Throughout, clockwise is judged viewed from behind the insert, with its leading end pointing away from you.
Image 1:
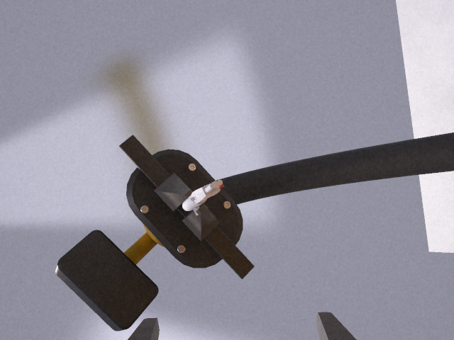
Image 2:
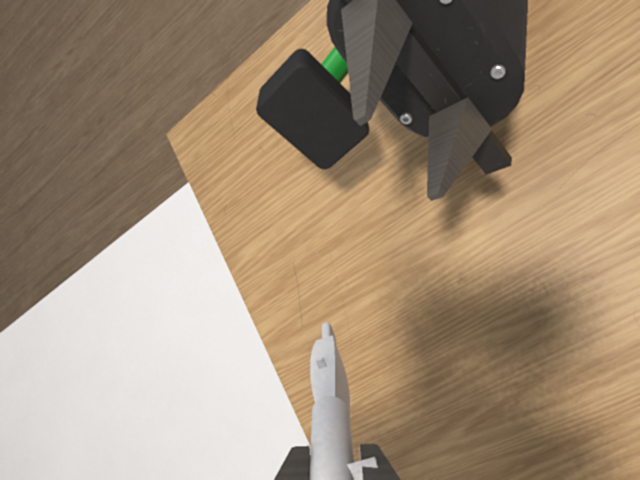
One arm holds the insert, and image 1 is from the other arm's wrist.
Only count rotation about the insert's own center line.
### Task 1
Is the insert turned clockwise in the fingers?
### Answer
no
